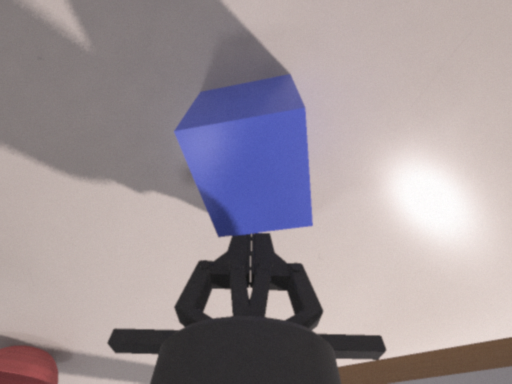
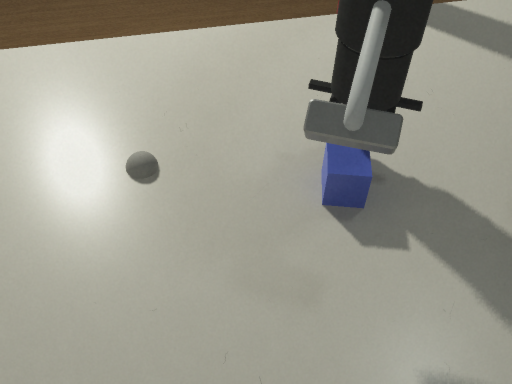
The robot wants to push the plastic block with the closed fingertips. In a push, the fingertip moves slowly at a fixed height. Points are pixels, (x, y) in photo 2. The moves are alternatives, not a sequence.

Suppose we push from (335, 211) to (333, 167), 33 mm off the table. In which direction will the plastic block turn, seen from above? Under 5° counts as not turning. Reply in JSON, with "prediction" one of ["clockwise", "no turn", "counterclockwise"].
{"prediction": "clockwise"}

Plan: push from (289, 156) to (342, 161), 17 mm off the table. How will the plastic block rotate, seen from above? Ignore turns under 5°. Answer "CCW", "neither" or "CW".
CW
